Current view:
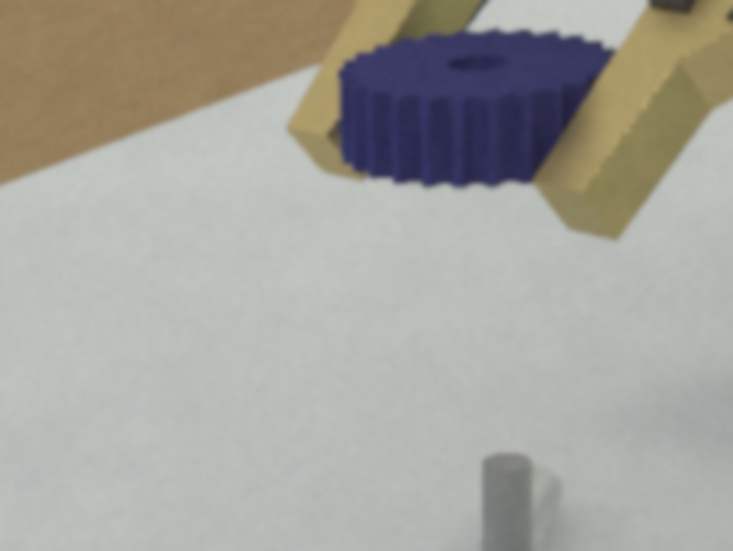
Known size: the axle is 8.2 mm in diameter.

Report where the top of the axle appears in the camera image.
(506, 461)
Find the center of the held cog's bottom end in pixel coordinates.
(477, 148)
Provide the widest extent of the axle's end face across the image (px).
50
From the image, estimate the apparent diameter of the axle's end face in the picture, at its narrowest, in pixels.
18
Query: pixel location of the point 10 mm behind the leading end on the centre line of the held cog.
(477, 88)
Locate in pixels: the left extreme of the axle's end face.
(481, 462)
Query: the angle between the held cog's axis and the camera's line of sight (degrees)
73
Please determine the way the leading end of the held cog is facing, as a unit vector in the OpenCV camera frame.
[0.12, 0.91, 0.40]
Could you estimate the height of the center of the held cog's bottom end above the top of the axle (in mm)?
55.4
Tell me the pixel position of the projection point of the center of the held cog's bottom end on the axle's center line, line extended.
(505, 146)
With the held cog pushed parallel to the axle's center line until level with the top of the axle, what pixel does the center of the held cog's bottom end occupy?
(480, 463)
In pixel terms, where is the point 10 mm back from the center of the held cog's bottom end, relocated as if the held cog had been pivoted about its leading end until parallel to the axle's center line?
(477, 88)
